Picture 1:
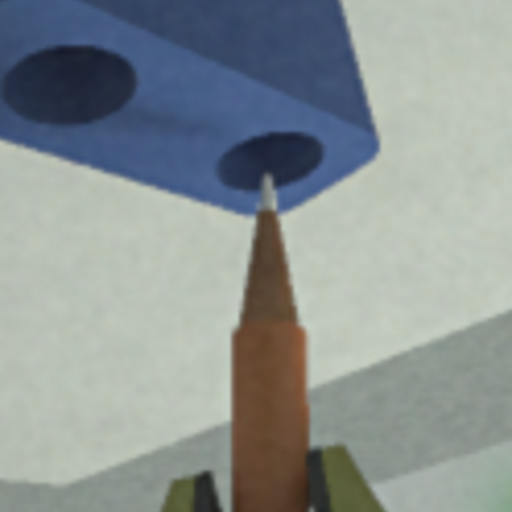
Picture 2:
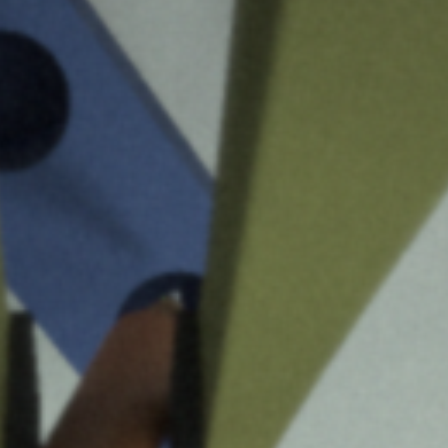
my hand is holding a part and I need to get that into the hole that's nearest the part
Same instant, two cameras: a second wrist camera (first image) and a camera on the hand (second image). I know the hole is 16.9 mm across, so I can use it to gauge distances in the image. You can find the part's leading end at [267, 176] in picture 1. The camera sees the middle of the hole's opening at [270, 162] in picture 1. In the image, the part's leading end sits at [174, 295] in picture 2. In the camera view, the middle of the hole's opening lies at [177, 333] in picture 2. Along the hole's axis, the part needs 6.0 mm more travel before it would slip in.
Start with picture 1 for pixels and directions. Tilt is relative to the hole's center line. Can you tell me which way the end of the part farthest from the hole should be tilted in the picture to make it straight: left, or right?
Right
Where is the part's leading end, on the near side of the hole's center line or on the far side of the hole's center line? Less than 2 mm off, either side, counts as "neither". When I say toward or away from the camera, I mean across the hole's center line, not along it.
Near side
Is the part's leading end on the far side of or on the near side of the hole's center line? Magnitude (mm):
6.9 mm to the near side
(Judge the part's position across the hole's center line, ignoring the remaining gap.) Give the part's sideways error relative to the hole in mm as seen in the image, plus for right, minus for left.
-0.9 mm
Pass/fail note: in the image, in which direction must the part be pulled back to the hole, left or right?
Right
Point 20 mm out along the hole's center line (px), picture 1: [296, 282]
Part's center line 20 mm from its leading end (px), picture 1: [268, 307]
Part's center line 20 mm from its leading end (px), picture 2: [151, 344]
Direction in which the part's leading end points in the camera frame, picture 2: [0.20, -0.44, 0.88]
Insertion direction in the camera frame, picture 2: [0.02, -0.44, 0.90]
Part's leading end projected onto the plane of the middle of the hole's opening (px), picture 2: [172, 282]
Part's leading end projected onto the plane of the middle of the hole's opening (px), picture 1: [259, 140]
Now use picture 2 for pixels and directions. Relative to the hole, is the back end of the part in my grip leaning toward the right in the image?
No
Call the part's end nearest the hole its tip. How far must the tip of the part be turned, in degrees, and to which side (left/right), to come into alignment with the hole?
10.2 degrees, left
